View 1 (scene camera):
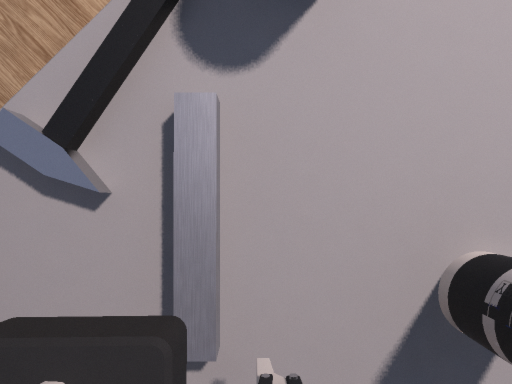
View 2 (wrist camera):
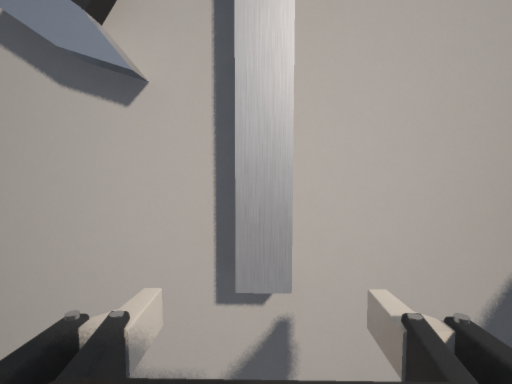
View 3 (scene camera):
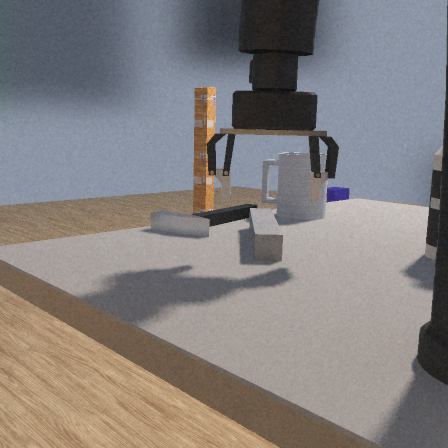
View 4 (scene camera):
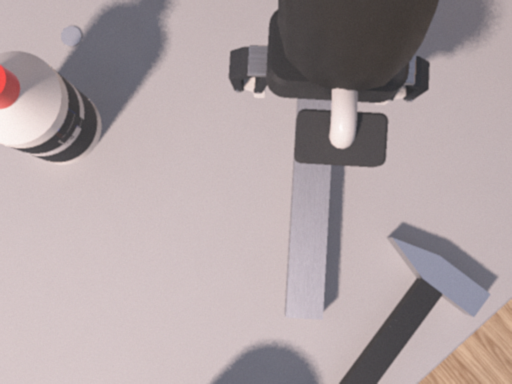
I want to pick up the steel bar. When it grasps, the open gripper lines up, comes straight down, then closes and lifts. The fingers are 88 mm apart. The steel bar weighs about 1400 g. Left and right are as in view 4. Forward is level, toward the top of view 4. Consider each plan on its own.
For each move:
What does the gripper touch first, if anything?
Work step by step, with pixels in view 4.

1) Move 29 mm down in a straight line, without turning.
Path of the gripper's tip: [320, 90] to [317, 98]
Height above the table: 66 mm to 37 mm
Nothing is in the way.
Answer: Nothing

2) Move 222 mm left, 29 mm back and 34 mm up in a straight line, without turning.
Path of the gripper's tip: [320, 90] to [26, 118]
Height above the table: 66 mm to 100 mm
After 125 mm, a finger hits the bottle at [60, 102].
Answer: The bottle

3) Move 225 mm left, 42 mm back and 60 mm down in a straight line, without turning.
Path of the gripper's tip: [320, 90] to [59, 153]
Height above the table: 66 mm to 6 mm
After 127 mm, a finger hits the bottle at [70, 110].
Answer: The bottle
